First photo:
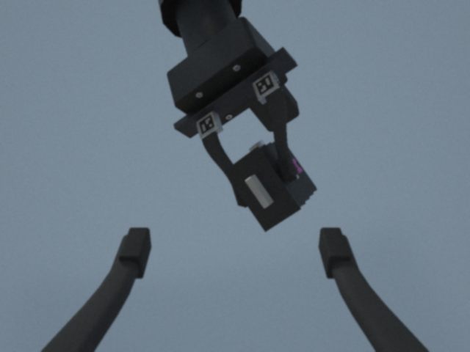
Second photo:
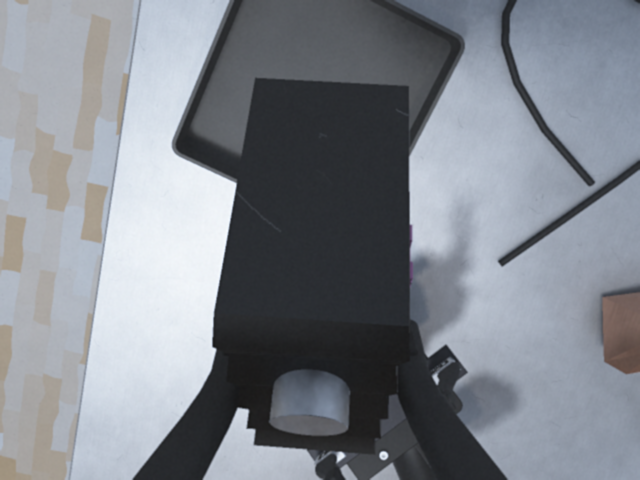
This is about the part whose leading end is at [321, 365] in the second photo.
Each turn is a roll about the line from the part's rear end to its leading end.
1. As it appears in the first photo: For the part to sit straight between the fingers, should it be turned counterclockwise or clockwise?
clockwise
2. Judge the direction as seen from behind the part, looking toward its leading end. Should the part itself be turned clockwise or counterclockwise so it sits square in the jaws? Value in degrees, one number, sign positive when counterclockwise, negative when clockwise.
4
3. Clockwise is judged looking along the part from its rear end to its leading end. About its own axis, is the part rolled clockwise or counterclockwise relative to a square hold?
clockwise
